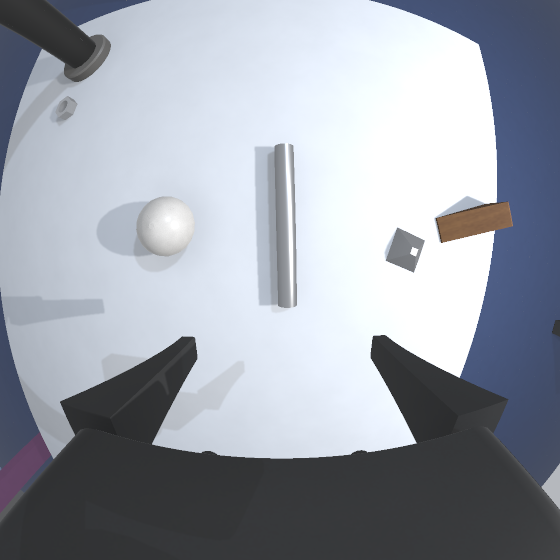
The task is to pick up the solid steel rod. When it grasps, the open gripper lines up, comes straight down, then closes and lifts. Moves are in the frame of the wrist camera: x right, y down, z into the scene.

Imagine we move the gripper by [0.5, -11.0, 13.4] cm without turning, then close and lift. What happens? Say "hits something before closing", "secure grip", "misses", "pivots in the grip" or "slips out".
secure grip

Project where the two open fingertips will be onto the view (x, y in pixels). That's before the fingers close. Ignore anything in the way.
[241, 211] and [331, 210]

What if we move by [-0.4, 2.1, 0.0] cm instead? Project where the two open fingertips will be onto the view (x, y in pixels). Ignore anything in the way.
[192, 382] and [362, 383]

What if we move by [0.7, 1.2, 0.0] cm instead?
[209, 369] and [380, 366]

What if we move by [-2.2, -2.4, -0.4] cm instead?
[156, 304] and [335, 304]

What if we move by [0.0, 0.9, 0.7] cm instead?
[201, 359] and [366, 358]

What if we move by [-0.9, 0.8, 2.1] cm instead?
[194, 350] and [346, 351]

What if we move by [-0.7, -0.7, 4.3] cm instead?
[205, 322] and [342, 322]

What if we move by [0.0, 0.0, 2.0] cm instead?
[206, 339] and [360, 338]

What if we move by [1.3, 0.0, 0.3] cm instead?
[219, 347] and [390, 343]
